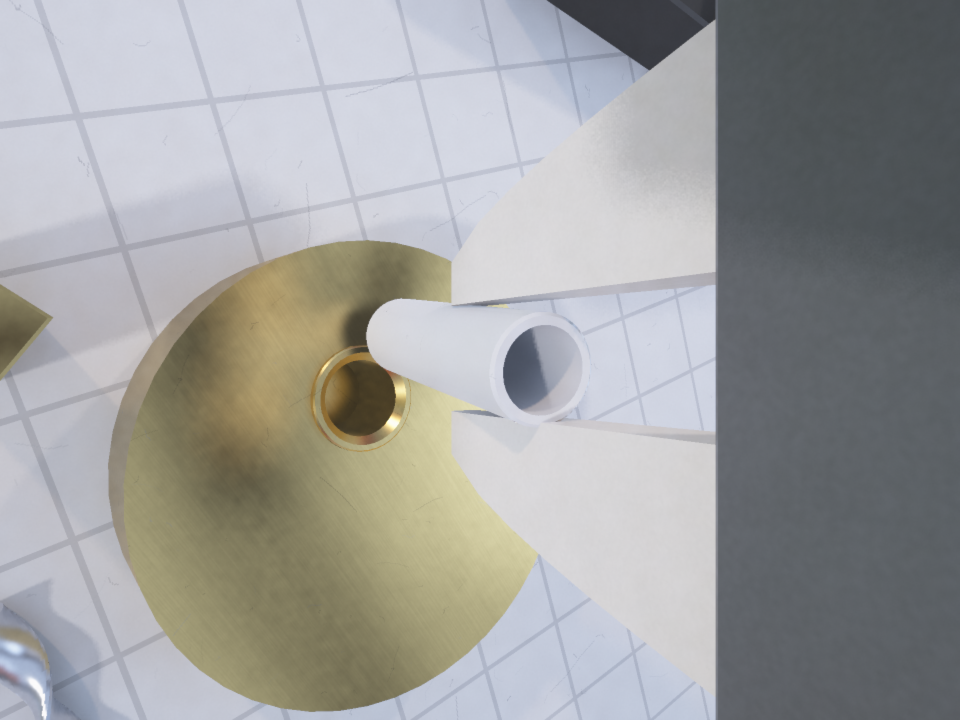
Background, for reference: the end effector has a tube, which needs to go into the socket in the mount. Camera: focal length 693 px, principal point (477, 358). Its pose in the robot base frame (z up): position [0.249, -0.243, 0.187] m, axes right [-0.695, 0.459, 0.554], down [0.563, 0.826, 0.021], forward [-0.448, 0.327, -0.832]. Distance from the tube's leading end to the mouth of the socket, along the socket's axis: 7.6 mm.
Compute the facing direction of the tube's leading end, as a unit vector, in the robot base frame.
[-0.18, 0.02, -0.98]

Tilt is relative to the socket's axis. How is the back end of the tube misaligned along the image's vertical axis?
Tilted down

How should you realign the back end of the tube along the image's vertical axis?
Tilt it up

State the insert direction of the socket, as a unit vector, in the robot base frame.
[0.00, 0.00, -1.00]

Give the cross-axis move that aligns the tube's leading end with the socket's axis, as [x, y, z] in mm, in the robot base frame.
[13.9, 9.2, 0.0]

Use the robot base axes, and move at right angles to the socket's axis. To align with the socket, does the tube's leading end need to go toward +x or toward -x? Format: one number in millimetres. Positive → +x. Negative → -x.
14

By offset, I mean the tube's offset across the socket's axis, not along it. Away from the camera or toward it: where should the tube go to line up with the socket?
Toward it

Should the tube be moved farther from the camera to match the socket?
No

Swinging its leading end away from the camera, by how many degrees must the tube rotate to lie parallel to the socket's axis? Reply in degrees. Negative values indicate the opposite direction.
-8.6

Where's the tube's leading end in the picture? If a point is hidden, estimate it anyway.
(402, 335)

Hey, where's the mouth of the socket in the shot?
(364, 398)

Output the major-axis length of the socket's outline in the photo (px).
77 px

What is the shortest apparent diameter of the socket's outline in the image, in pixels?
70 px

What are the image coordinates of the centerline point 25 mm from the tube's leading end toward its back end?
(440, 345)

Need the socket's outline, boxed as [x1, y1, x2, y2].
[328, 360, 399, 437]

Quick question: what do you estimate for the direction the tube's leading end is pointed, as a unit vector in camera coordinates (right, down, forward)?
[-0.42, -0.11, 0.90]

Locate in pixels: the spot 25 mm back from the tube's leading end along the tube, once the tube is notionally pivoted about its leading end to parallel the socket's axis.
(457, 335)

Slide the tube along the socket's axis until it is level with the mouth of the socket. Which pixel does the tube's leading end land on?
(388, 336)

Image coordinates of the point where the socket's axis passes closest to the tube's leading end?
(378, 400)

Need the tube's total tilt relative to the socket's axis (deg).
10.2°
